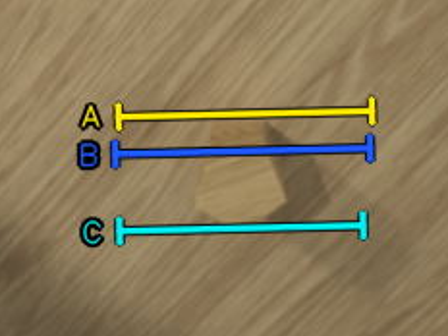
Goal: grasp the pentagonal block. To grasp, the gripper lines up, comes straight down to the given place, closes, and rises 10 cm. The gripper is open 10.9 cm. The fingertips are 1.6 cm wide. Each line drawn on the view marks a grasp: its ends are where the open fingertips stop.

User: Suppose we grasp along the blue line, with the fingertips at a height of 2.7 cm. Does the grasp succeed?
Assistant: Yes.
